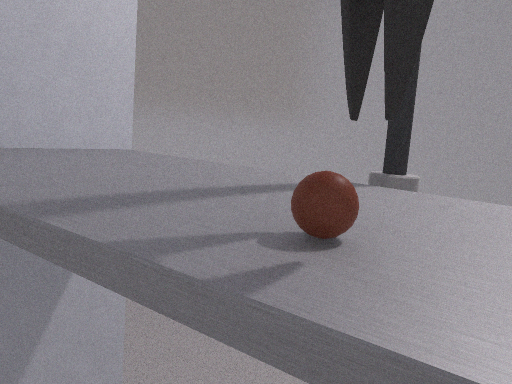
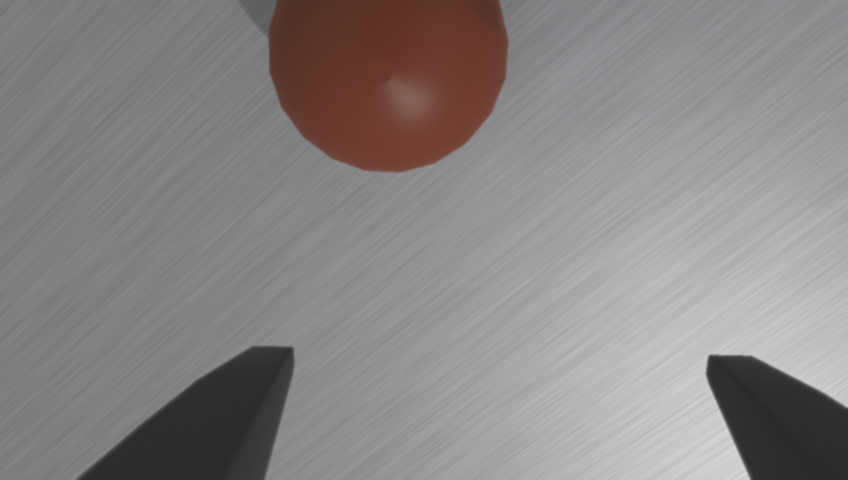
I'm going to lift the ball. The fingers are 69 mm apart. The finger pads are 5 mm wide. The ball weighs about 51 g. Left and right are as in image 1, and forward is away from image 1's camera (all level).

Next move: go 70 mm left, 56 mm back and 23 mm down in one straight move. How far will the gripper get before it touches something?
All the way
